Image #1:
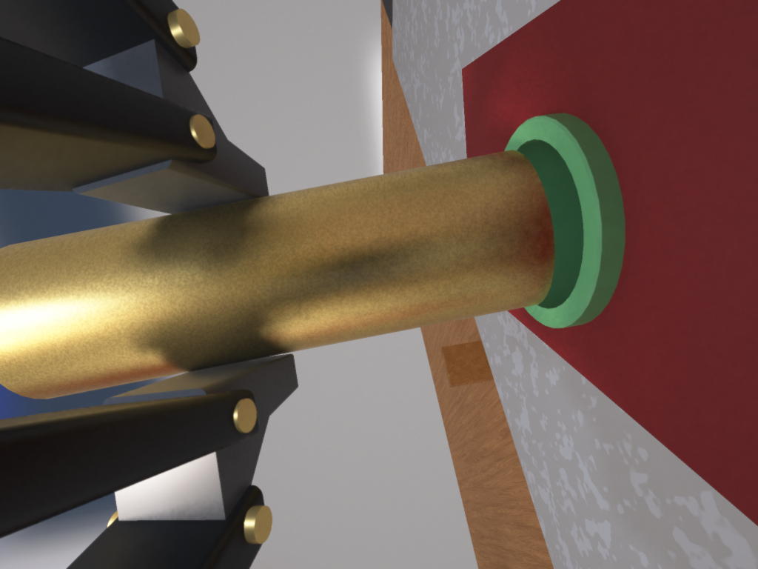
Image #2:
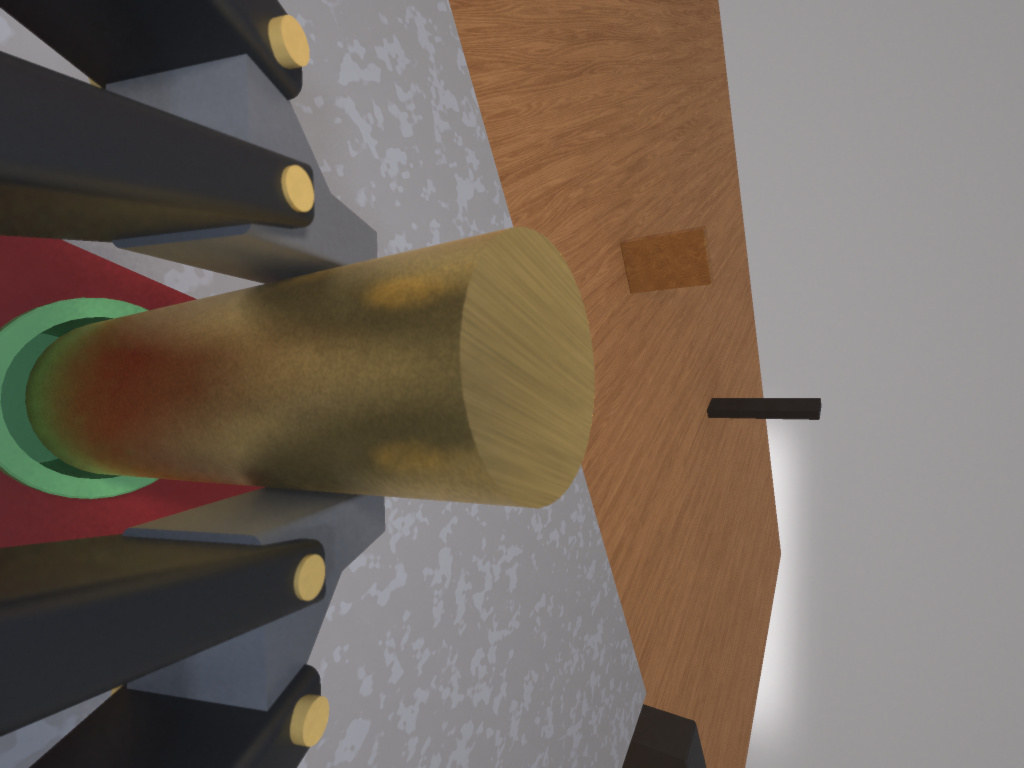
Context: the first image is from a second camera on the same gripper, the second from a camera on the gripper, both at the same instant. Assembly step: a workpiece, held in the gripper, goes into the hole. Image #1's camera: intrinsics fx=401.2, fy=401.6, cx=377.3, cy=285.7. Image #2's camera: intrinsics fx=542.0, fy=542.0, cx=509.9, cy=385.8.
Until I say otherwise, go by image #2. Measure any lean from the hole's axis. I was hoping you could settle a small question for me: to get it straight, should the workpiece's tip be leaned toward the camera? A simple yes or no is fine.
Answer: No

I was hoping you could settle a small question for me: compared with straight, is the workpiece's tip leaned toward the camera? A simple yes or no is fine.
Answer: Yes

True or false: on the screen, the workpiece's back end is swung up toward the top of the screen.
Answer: True

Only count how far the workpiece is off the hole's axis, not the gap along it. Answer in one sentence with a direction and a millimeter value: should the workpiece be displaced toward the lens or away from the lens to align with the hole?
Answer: It should be displaced 1.4 mm toward the lens.

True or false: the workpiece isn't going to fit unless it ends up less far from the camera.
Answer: True

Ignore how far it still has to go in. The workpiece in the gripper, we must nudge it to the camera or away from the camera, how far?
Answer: To the camera, 1.4 mm.
